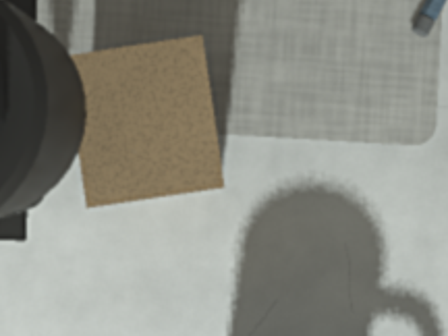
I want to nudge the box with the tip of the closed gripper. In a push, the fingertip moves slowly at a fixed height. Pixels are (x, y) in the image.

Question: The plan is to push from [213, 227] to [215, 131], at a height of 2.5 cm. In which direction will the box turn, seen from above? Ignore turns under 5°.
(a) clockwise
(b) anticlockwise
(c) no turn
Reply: b
